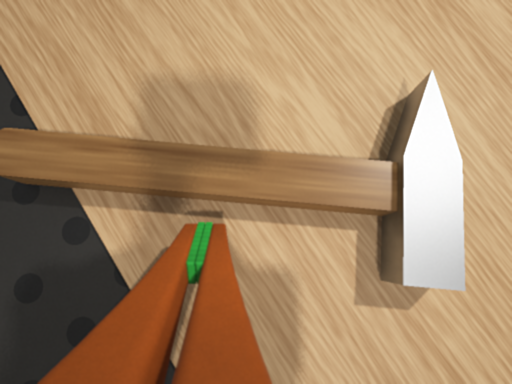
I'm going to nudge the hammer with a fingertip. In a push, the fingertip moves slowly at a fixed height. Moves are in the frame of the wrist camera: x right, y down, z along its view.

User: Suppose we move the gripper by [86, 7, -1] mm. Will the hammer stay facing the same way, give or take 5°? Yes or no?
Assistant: No
